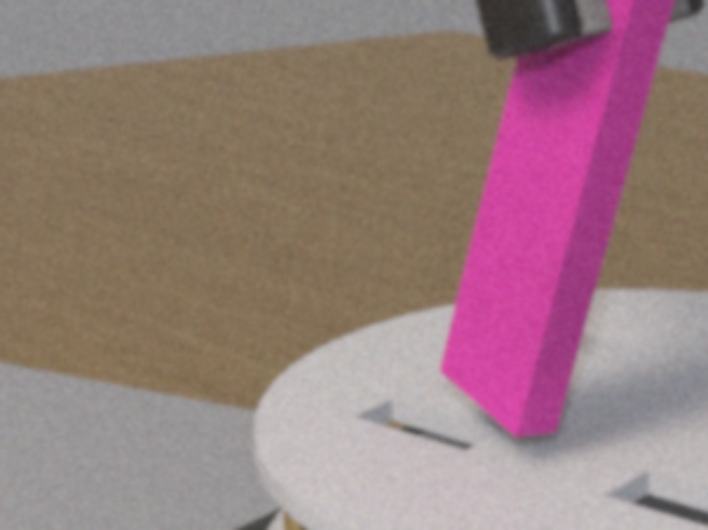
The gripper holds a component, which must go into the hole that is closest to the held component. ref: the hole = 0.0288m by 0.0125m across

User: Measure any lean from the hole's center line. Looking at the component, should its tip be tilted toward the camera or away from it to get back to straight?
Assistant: toward
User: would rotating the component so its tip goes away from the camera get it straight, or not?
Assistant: no
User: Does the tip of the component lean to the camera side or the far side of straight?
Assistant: It leans to the far side, by 5°.
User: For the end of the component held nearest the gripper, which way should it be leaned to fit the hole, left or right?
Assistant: left
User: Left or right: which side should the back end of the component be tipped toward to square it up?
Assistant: Left
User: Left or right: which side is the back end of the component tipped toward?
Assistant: Right
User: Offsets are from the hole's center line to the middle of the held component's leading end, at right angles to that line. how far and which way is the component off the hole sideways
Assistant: 13.9 mm right
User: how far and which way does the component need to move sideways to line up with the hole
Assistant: 13.9 mm left
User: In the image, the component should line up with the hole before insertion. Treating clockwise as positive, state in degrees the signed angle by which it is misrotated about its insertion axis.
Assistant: +16°
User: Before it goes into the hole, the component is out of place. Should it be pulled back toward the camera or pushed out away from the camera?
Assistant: Pushed out
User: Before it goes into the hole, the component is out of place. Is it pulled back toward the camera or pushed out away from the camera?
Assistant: Pulled back
